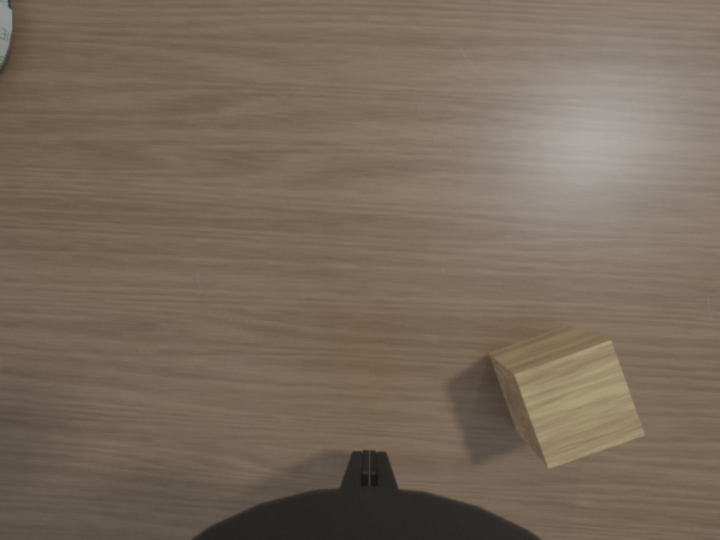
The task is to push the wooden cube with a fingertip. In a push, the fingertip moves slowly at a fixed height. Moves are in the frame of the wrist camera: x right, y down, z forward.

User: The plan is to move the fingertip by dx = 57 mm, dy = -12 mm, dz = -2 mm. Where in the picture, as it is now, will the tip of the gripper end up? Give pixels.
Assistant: [543, 437]

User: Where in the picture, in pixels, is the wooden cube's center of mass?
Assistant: [559, 390]

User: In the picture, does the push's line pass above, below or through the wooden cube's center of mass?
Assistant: Below it

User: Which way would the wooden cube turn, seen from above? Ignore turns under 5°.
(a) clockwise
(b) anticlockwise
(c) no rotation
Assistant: b

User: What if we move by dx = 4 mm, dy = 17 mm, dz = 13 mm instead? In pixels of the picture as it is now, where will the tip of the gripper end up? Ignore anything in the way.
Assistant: [380, 505]

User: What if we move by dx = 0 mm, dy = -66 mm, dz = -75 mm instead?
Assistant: [377, 275]

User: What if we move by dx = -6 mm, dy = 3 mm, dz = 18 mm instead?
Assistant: [352, 460]
